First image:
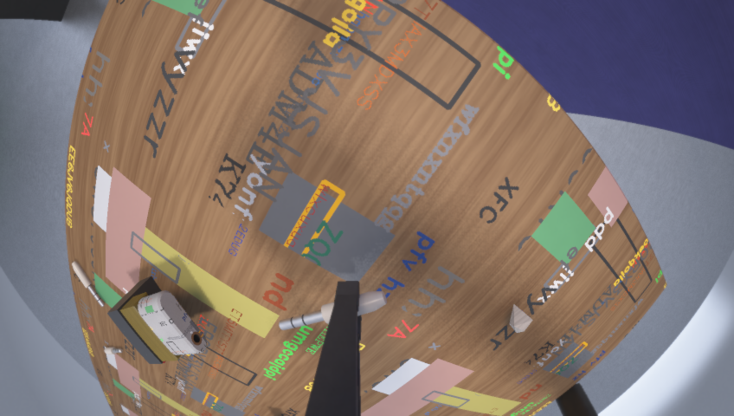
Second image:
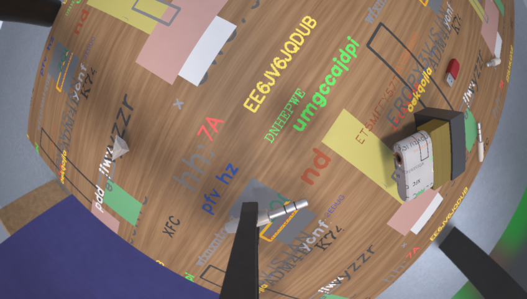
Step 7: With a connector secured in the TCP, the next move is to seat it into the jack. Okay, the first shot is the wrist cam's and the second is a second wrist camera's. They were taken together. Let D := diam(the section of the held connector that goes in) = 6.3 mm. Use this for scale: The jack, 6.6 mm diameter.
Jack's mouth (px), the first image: (196, 338)
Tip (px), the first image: (280, 325)
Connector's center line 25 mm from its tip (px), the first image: (317, 316)
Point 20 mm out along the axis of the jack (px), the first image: (214, 335)
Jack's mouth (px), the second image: (398, 158)
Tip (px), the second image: (307, 200)
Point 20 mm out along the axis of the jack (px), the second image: (378, 168)
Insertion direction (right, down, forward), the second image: [0.93, -0.36, -0.09]
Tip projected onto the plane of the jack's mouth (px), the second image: (400, 159)
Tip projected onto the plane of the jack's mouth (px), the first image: (195, 340)
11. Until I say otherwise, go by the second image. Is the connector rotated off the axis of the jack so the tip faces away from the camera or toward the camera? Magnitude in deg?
0°
